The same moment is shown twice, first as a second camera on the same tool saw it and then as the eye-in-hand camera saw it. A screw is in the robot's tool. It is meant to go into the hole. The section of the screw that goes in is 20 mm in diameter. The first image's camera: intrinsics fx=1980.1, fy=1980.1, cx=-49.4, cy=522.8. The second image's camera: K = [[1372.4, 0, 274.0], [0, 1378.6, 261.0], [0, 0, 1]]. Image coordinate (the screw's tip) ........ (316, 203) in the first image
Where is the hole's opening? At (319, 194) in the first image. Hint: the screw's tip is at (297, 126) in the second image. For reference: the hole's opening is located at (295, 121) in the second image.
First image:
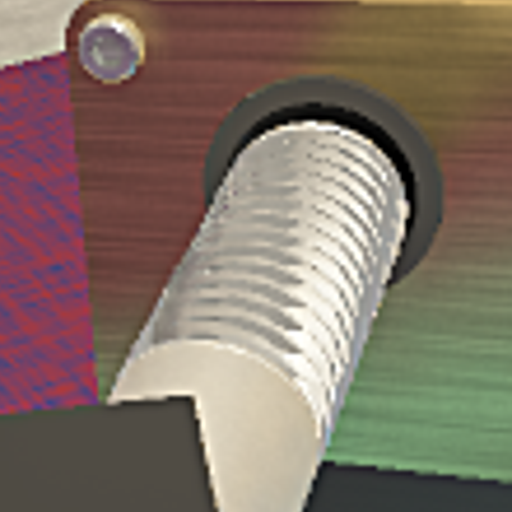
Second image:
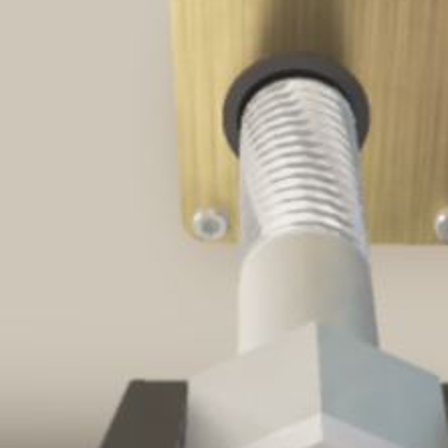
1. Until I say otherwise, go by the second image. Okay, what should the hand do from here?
Tilt the screw's tail end 2 deg further from the camera, pivoting on its tip. Then guide it straight in.
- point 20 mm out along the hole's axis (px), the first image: (270, 282)
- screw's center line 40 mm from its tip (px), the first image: (225, 405)
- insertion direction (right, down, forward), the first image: [0.38, -0.56, 0.74]
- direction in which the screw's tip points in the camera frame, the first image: [0.34, -0.58, 0.74]
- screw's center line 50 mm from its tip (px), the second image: (306, 305)
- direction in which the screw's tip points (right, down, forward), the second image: [-0.01, -0.59, 0.81]
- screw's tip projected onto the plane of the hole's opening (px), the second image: (297, 120)
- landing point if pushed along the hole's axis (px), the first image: (320, 196)
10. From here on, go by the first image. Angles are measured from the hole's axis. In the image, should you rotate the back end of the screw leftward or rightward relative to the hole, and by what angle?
Leftward, 2°
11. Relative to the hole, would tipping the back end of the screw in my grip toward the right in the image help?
No
